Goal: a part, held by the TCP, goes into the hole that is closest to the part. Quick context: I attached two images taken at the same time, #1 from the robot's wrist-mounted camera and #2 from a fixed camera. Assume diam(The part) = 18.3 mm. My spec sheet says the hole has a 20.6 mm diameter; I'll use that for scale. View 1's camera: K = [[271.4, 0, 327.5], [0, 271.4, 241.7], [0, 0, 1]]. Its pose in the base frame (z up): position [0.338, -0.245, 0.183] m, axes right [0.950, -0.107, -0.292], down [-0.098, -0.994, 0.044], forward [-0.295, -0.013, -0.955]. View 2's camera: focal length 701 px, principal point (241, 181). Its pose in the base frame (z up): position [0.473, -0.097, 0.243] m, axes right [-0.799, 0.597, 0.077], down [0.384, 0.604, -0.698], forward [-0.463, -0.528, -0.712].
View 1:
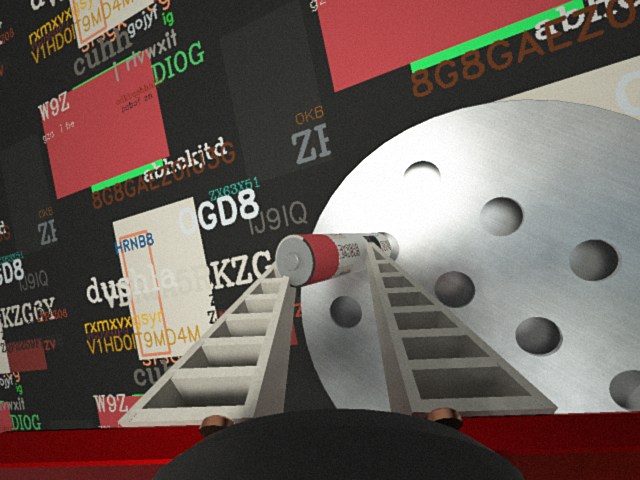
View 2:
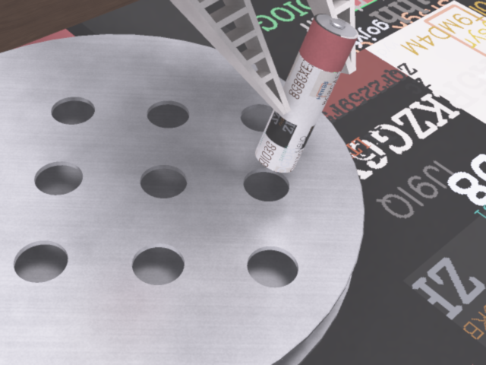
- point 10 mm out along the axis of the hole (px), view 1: (379, 250)
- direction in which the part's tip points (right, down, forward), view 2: [-0.34, 0.77, 0.55]
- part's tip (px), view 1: (375, 249)
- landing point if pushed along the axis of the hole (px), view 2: (270, 184)
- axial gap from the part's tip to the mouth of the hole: 15.2 mm
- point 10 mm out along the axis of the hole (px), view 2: (268, 168)
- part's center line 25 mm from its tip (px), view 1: (351, 252)
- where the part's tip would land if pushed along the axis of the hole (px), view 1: (378, 247)
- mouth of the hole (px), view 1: (381, 248)
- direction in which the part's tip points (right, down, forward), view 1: [0.57, -0.04, 0.82]
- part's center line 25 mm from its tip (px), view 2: (296, 112)
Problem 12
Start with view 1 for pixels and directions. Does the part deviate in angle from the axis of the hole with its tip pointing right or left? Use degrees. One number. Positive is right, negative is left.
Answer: 18
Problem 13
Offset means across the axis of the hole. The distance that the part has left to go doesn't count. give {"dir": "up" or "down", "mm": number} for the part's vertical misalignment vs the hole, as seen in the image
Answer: {"dir": "up", "mm": 0.9}
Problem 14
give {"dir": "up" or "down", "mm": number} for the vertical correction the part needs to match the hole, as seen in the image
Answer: {"dir": "down", "mm": 0.9}
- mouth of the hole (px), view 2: (266, 184)
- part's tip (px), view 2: (274, 159)
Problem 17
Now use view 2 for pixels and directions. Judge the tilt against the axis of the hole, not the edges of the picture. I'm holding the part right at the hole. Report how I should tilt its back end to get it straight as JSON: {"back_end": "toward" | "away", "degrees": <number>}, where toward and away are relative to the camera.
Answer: {"back_end": "toward", "degrees": 12}
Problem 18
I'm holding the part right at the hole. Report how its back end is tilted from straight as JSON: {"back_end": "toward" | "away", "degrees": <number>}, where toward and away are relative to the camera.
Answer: {"back_end": "away", "degrees": 12}
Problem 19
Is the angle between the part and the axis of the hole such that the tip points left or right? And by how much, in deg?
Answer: 14° left
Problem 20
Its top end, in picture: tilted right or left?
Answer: right
